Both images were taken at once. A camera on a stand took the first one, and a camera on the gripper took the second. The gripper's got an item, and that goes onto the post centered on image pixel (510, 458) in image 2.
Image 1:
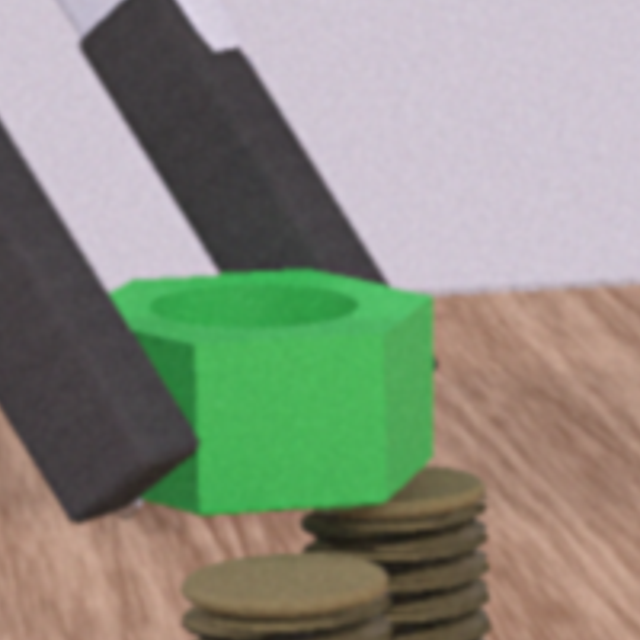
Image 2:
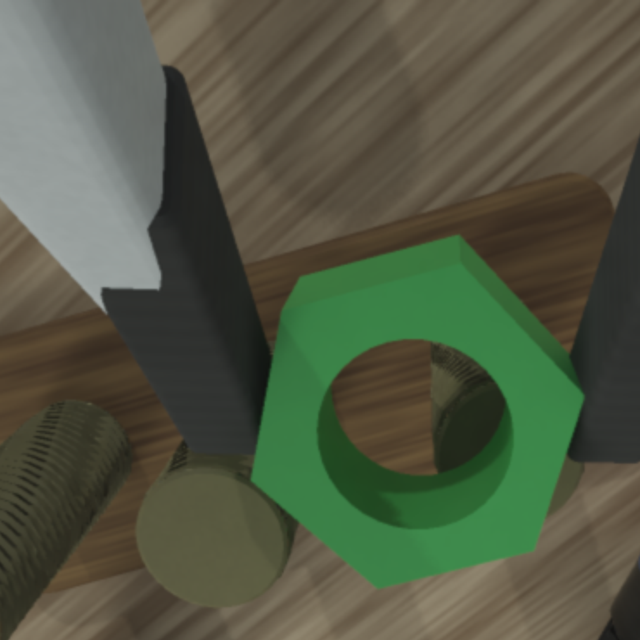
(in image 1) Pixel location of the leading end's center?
(257, 471)
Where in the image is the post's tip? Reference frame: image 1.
(392, 483)
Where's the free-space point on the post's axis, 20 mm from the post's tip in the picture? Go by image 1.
(383, 240)
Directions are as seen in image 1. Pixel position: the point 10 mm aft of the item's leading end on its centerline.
(255, 350)
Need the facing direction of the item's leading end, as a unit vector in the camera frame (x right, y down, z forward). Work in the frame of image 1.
[-0.01, 0.94, 0.34]
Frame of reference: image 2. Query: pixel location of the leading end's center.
(419, 392)
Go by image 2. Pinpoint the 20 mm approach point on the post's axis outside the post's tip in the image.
(527, 528)
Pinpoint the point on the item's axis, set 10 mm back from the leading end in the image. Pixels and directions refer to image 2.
(416, 425)
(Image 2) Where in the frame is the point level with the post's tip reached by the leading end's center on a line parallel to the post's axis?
(419, 386)
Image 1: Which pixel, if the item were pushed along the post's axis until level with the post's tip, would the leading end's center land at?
(258, 498)
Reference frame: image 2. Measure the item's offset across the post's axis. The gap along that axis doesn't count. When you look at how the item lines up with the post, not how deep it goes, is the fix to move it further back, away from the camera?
Yes
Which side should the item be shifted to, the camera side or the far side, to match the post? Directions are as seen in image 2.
The far side, 8 mm.
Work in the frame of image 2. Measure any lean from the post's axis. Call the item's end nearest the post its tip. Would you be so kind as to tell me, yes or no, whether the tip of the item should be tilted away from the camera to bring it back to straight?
Yes
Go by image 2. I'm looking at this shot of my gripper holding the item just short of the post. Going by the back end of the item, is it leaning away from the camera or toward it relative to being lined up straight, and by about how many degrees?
Away from the camera, 2.4°
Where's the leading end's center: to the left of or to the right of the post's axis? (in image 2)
Left
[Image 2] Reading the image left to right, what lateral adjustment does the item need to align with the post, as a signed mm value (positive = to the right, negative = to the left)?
+8 mm
